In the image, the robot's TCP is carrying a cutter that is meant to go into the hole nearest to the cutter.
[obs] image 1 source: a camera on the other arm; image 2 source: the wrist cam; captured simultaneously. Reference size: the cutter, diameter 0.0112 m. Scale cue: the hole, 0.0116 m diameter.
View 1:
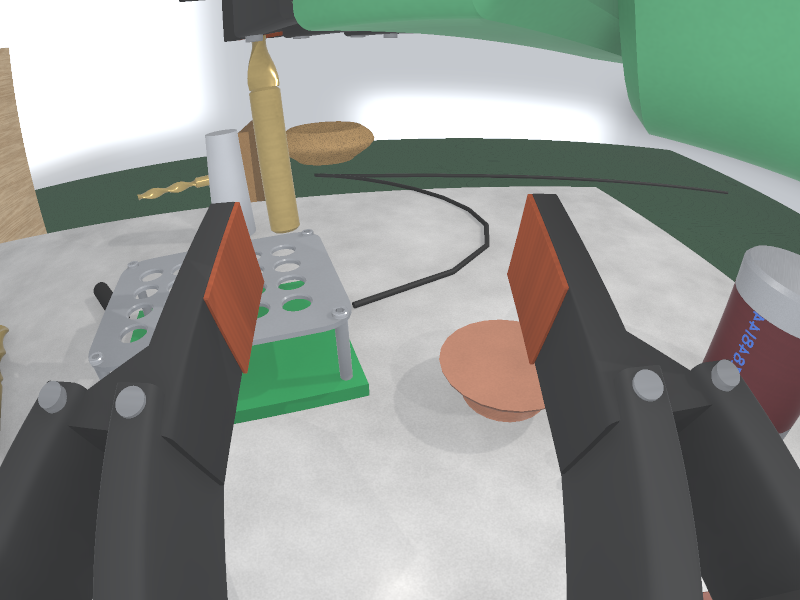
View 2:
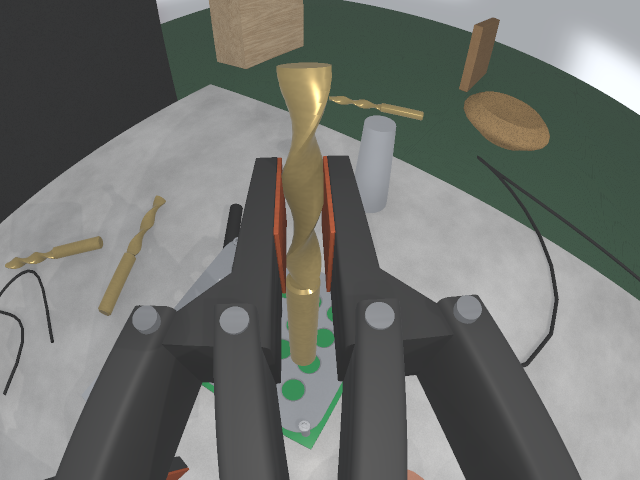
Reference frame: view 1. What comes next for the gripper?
Tilt the cutter's top 3 deg to the right and 7 deg toward the viewer, pivoting on its bottom. Shift the cutter 1 mm to the left and 6 mm away from the viewer. Then push it straight in.
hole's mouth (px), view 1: (290,282)
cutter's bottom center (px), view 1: (285,229)
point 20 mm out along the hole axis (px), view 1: (284,237)
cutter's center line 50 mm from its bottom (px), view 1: (265,96)
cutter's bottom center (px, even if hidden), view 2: (303,355)
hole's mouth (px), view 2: (308,362)
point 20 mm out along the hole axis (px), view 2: (308,349)
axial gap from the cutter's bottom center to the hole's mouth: 25 mm
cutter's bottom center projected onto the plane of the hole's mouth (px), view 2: (304,371)
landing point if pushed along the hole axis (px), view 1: (293,288)
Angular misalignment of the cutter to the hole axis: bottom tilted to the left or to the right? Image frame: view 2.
left
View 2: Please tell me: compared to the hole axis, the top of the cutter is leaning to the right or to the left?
right
